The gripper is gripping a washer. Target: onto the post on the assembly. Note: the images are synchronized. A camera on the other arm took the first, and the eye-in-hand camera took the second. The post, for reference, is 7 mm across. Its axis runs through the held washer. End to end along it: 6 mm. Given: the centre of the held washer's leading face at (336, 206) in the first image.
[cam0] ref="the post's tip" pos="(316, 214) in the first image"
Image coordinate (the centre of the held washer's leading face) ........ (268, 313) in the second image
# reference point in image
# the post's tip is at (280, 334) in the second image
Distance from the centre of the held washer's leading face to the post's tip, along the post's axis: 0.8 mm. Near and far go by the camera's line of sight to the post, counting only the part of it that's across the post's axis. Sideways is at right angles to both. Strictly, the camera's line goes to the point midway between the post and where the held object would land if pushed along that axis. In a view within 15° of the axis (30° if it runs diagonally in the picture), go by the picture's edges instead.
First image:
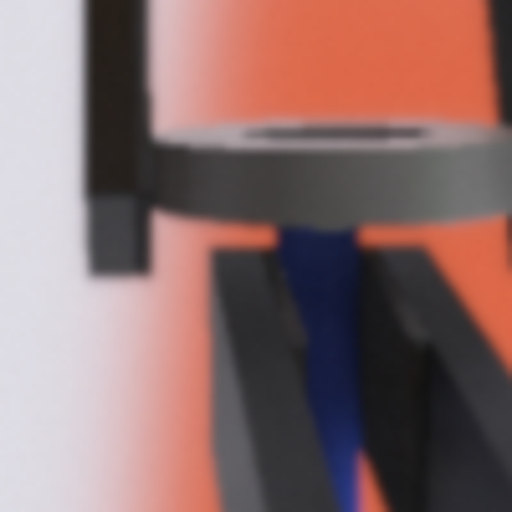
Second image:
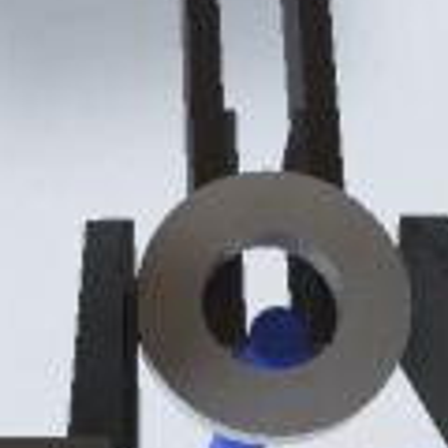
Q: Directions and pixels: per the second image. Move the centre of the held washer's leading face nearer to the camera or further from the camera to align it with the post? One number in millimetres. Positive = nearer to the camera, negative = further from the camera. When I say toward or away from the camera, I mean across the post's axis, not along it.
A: +1.5
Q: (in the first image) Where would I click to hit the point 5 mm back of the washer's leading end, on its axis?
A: (336, 145)
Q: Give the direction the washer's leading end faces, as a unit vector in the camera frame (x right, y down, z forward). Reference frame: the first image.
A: [0.02, 0.99, 0.13]
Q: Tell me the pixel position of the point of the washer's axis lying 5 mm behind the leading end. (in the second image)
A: (271, 302)
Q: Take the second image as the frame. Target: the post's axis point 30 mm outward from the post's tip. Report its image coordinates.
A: (310, 256)
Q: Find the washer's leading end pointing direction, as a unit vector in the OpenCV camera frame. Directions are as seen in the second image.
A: [0.04, 0.31, 0.95]
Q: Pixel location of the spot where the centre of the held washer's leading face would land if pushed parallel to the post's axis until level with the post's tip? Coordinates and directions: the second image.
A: (267, 315)
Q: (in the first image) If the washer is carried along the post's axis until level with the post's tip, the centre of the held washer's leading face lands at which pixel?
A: (336, 217)
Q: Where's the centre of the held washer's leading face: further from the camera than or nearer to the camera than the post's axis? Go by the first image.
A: nearer
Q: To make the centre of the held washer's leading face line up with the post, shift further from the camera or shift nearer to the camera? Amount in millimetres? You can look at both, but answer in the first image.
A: 2.0 mm further
